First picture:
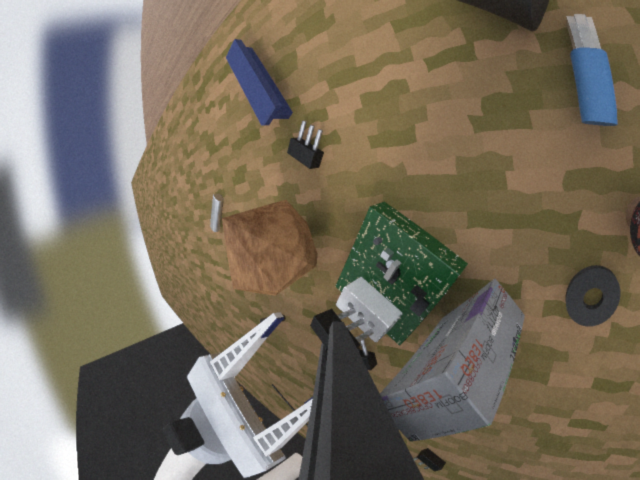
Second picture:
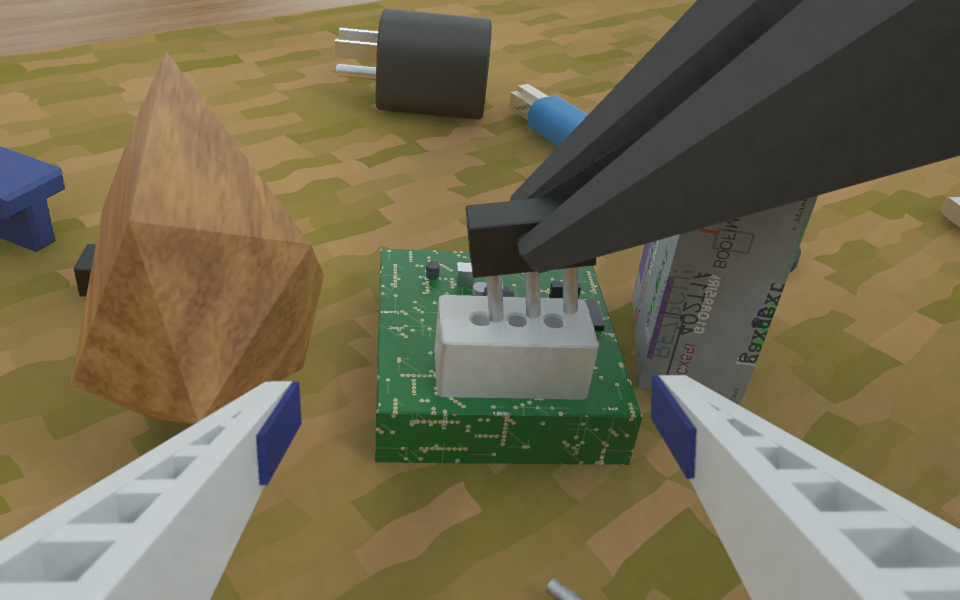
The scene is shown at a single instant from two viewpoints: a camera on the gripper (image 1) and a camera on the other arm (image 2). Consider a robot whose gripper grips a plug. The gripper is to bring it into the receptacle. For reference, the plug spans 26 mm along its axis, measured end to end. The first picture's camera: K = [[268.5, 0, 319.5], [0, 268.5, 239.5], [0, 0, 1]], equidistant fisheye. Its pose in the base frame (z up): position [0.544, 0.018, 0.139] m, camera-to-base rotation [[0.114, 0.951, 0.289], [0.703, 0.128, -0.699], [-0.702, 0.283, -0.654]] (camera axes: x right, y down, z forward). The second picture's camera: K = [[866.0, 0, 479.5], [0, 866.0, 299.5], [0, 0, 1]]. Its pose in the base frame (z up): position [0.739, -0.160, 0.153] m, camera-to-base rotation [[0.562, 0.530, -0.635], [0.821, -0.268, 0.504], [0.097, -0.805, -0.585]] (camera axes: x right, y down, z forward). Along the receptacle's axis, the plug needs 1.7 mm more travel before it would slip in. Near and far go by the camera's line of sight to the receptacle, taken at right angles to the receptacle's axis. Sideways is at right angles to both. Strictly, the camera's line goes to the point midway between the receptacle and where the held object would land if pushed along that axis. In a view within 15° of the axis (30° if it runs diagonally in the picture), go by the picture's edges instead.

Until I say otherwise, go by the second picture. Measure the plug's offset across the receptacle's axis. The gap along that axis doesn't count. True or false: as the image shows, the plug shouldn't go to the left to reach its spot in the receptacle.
False
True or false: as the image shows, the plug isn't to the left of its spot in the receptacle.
True
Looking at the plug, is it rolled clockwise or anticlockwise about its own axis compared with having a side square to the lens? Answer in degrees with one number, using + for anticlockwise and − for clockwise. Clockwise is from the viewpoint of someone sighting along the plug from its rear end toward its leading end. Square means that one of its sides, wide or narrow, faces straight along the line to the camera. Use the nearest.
+7
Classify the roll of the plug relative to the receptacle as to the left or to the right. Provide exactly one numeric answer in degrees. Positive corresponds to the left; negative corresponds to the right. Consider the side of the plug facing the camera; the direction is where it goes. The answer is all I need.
-1
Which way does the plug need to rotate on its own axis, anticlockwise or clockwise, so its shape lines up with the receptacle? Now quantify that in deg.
1 degree clockwise
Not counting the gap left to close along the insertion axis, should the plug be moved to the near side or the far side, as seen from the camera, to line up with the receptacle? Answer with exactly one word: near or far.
near
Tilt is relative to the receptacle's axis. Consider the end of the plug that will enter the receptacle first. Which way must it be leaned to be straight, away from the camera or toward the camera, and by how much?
Toward the camera, 2°
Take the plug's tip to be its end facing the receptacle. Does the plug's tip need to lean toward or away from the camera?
It needs to lean toward the camera.
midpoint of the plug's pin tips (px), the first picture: [362, 321]
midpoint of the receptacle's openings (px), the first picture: [360, 315]
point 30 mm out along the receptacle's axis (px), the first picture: [322, 343]
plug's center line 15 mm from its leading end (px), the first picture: [341, 331]
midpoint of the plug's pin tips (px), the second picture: [533, 314]
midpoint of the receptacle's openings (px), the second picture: [517, 319]
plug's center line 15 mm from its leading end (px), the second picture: [531, 256]
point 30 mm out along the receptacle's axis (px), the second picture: [536, 198]
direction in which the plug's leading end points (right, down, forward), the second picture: [0.06, 0.80, 0.60]
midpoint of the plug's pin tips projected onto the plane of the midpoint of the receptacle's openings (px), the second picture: [532, 320]
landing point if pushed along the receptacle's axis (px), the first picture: [364, 319]
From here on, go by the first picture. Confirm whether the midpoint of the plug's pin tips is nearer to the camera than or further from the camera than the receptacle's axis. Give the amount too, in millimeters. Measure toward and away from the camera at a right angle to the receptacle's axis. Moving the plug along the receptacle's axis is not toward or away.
0.7 mm nearer
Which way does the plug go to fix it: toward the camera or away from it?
Away from the camera, 0.7 mm.
